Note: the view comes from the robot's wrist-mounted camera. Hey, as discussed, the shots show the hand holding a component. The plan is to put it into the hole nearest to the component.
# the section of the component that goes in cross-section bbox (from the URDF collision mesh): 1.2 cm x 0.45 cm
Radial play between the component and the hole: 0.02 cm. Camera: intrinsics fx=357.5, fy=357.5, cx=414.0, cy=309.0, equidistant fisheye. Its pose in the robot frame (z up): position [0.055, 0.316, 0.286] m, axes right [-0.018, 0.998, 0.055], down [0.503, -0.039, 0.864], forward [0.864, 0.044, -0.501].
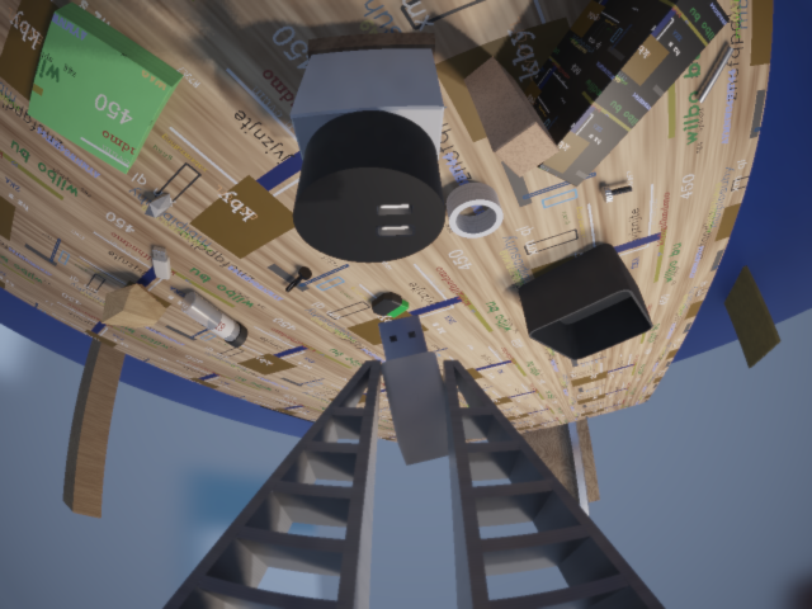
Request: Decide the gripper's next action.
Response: Tilt the component's back end 10.3° to the left, pivoting on its tip. Move the component 0.8 mm further from the camera. Then guide it straight in.
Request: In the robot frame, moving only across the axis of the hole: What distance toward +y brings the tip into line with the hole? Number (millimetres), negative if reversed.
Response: 0.0
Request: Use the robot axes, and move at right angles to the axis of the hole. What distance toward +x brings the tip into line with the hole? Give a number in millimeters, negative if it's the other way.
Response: 0.7
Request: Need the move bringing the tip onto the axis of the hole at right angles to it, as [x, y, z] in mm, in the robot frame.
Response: [0.7, 0.0, -0.1]
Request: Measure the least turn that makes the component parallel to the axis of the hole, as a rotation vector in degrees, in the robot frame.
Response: [10, 0, -1]
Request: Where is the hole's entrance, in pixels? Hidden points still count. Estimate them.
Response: (394, 210)
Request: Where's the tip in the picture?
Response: (398, 321)
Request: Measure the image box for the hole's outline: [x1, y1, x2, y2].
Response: [376, 204, 412, 215]
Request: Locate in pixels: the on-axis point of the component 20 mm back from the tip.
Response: (414, 387)
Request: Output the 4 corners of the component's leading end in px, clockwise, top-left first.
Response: (377, 322), (418, 313), (418, 319), (378, 328)
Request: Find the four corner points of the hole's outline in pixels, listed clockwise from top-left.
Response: (376, 206), (412, 204), (412, 213), (377, 215)
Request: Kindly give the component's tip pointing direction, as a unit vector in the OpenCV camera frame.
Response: [-0.23, -0.89, 0.40]
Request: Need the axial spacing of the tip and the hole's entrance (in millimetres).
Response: 42.2 mm
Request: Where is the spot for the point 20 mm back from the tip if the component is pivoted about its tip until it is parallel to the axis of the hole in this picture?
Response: (401, 389)
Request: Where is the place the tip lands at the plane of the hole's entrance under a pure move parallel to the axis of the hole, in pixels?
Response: (394, 208)
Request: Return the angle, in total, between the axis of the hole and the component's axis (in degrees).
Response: 10.3°
